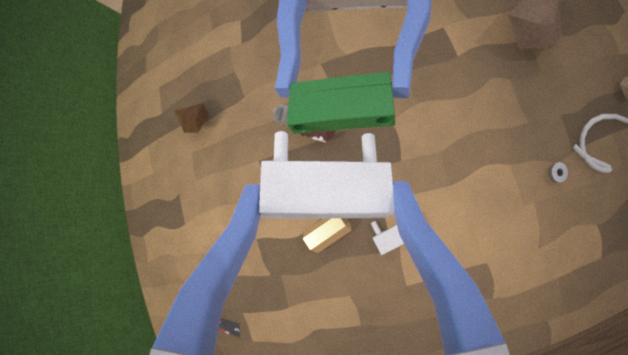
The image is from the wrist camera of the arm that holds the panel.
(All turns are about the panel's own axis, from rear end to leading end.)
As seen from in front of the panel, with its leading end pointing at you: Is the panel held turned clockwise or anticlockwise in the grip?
anticlockwise
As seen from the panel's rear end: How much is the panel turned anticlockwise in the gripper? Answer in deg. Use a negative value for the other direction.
-6
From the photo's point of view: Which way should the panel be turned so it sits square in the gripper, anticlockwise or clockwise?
anticlockwise
